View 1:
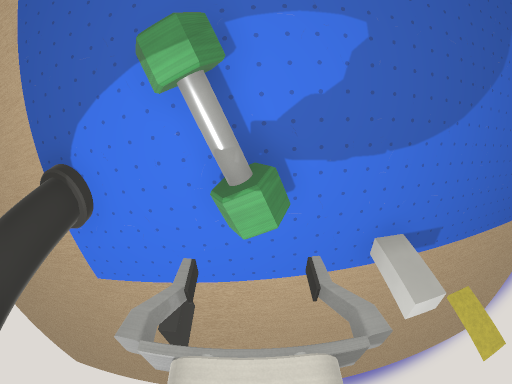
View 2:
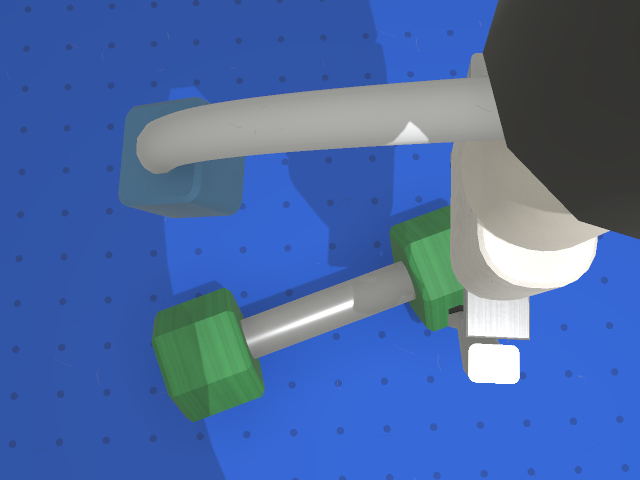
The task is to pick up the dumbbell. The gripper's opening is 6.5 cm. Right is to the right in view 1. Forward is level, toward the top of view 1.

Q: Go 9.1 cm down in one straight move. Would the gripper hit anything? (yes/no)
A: yes
